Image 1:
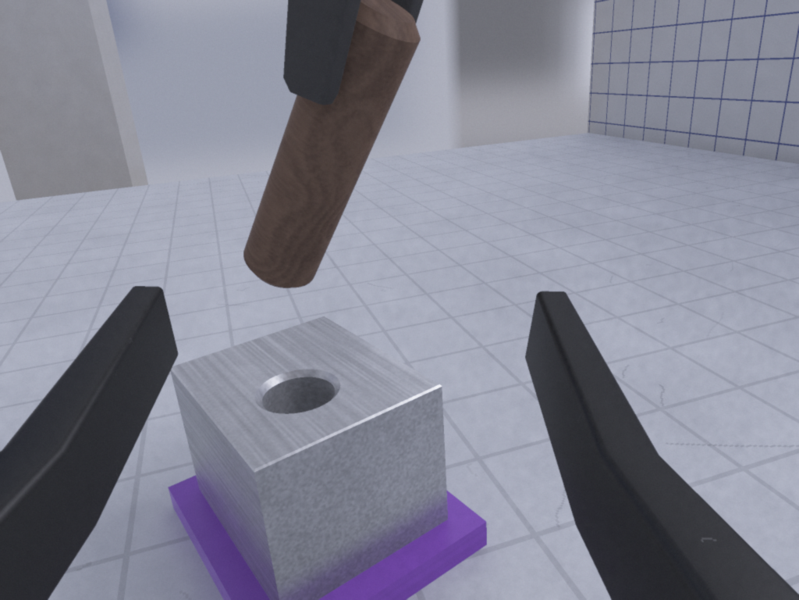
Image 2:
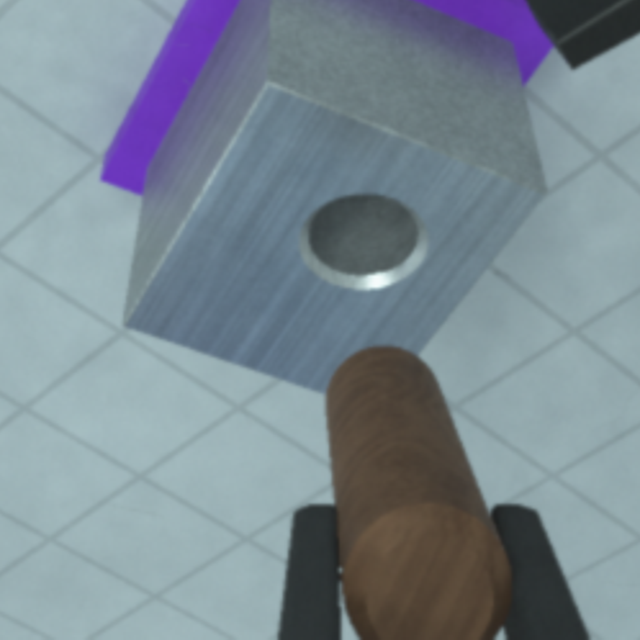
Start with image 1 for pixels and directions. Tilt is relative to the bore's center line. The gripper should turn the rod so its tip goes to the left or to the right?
So the tip goes to the right.
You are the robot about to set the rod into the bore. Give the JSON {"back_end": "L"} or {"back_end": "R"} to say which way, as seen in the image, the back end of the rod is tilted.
{"back_end": "R"}
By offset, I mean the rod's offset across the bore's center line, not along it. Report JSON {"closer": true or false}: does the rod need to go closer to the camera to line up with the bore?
{"closer": false}
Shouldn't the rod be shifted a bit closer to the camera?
No
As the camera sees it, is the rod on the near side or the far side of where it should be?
the near side
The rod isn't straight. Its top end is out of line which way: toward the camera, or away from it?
toward
